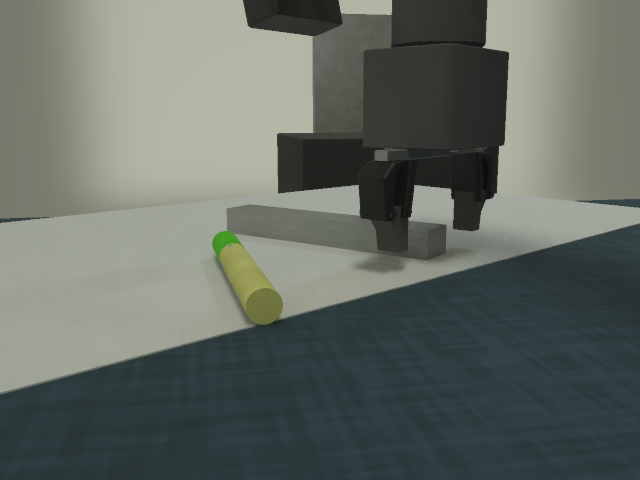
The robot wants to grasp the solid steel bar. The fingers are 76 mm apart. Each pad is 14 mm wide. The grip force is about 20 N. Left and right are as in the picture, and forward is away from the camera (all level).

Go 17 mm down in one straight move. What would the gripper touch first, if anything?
The table
